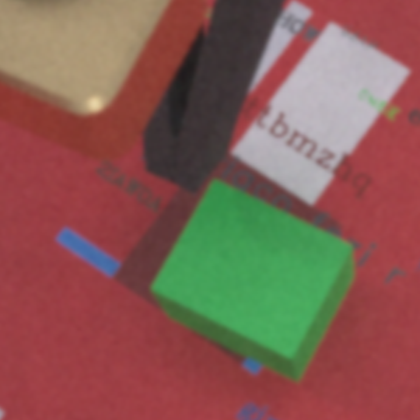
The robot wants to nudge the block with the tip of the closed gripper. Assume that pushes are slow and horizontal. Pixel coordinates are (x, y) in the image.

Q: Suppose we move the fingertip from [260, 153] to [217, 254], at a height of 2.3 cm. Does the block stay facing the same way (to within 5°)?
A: No
